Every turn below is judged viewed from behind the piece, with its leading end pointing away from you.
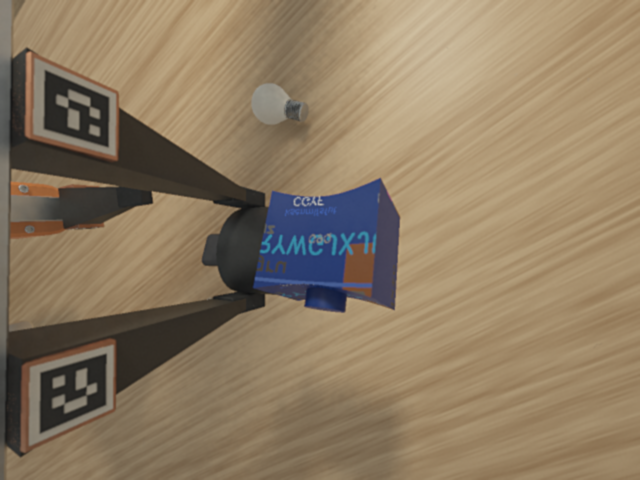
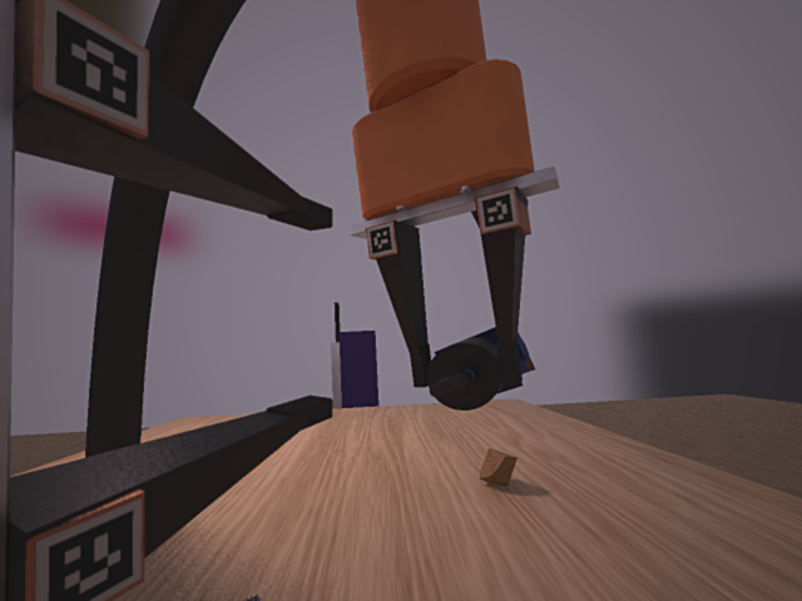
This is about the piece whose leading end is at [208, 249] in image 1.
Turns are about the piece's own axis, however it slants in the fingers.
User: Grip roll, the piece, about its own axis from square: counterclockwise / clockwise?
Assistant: Clockwise
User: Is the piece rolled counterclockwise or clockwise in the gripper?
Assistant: Clockwise
